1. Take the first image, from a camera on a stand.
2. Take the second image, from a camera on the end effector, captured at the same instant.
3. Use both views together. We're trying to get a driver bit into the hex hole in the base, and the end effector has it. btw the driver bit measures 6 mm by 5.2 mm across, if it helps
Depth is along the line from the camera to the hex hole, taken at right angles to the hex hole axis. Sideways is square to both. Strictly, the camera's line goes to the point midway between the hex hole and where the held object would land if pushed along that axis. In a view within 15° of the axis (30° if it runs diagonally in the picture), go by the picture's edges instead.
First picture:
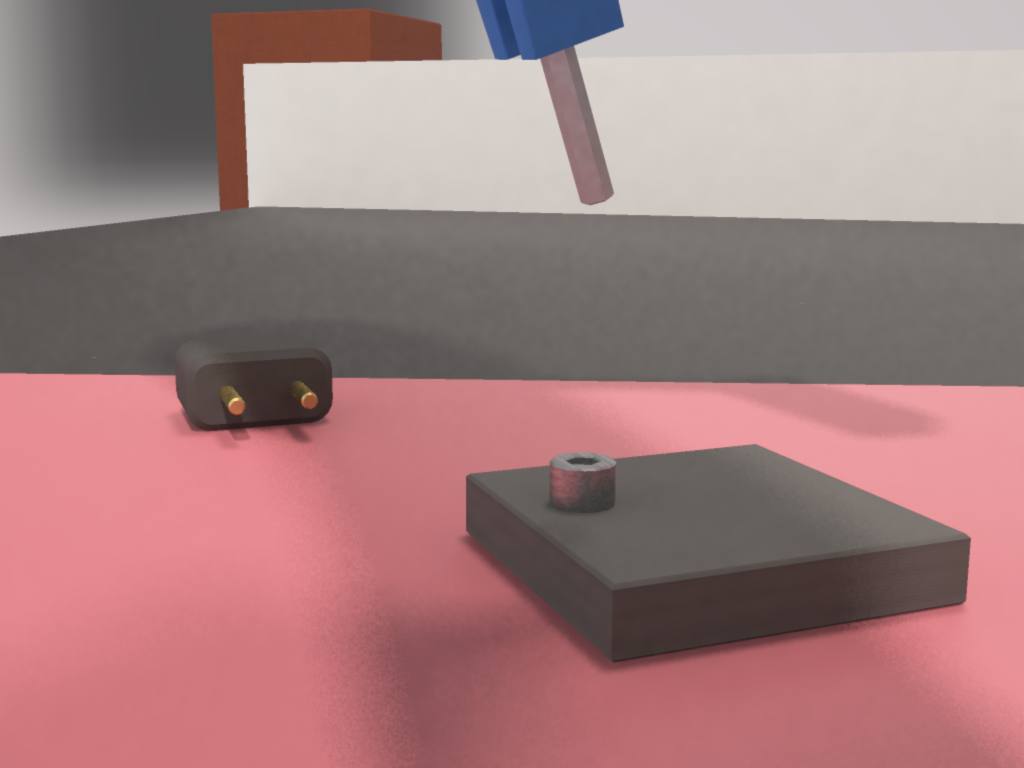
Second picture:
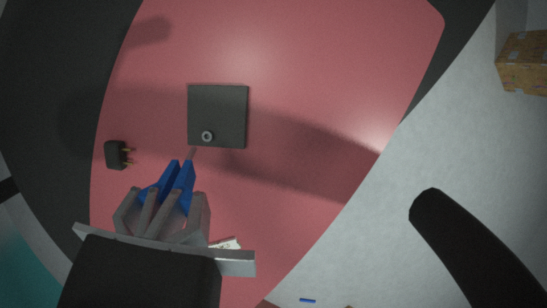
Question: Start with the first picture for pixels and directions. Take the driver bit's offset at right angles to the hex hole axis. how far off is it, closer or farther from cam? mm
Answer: closer, 4.6 mm
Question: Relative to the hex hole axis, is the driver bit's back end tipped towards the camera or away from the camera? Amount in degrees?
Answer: Towards, 12°
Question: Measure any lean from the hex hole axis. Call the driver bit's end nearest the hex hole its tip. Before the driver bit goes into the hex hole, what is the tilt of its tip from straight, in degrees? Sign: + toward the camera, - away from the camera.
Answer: -12°
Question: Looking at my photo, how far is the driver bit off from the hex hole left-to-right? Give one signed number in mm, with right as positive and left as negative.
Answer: +2.1 mm
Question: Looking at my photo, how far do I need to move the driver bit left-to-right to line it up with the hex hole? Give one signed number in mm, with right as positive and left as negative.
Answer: -2.1 mm
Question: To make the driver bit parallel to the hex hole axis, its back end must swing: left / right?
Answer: Right
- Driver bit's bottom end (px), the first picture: (597, 199)
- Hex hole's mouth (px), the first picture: (582, 460)
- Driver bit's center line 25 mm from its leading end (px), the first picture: (558, 58)
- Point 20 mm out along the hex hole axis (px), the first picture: (584, 353)
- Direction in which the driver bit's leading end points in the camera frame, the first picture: [0.29, 0.89, 0.36]
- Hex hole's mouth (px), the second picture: (206, 136)
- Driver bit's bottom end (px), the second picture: (194, 148)
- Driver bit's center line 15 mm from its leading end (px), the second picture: (189, 159)
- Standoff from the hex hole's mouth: 47.9 mm
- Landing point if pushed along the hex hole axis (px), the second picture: (211, 136)
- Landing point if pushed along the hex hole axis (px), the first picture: (593, 467)
